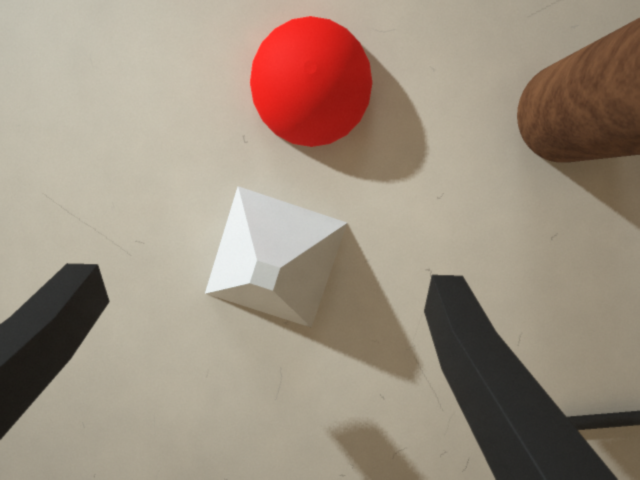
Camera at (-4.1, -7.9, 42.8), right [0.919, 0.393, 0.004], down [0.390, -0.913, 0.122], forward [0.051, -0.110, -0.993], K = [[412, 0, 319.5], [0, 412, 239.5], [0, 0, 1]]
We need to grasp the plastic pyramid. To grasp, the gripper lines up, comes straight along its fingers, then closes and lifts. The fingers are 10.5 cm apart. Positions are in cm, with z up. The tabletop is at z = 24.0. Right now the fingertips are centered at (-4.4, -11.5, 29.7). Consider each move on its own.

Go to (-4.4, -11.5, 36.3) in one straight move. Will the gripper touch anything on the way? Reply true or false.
false

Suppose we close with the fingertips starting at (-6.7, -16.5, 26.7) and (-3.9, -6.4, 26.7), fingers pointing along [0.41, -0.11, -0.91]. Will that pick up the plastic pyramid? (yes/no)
no
